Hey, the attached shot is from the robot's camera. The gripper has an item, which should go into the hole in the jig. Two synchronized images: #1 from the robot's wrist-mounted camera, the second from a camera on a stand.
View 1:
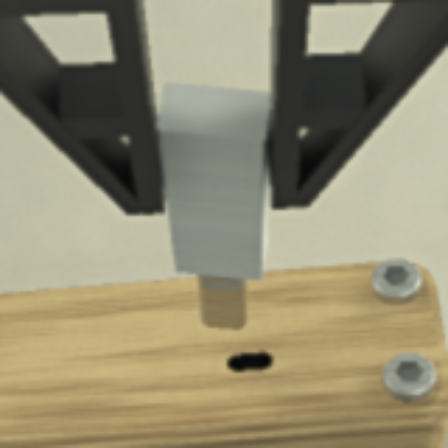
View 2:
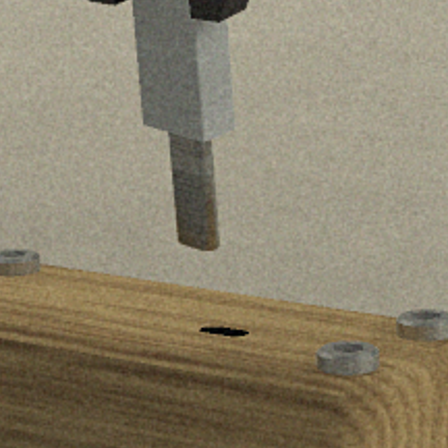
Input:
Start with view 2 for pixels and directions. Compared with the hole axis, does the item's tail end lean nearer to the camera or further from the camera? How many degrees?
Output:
Nearer, 10°

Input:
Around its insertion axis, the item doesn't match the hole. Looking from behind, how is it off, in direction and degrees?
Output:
Clockwise by 9°

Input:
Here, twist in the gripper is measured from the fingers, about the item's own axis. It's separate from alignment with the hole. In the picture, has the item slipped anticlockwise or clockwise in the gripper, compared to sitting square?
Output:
clockwise

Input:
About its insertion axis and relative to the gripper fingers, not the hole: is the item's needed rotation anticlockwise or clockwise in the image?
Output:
anticlockwise

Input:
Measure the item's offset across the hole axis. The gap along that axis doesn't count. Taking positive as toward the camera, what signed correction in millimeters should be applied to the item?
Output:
+1 mm

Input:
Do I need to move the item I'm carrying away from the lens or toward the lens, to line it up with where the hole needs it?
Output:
I need to move it toward the lens.

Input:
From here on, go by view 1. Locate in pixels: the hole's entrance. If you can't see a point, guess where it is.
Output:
[250, 361]

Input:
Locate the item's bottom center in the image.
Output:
[224, 320]

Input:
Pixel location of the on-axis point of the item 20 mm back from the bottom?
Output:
[219, 218]

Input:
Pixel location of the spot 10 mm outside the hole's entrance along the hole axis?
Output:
[243, 310]

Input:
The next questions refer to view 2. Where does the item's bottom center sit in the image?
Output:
[198, 243]

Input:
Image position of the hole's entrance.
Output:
[224, 331]

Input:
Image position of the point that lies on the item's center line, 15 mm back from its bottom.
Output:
[187, 112]

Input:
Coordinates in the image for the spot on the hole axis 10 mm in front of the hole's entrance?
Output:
[221, 240]

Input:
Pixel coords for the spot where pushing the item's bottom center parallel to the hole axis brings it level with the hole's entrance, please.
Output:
[201, 330]

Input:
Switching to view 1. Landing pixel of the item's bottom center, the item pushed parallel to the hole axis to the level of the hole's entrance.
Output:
[231, 368]
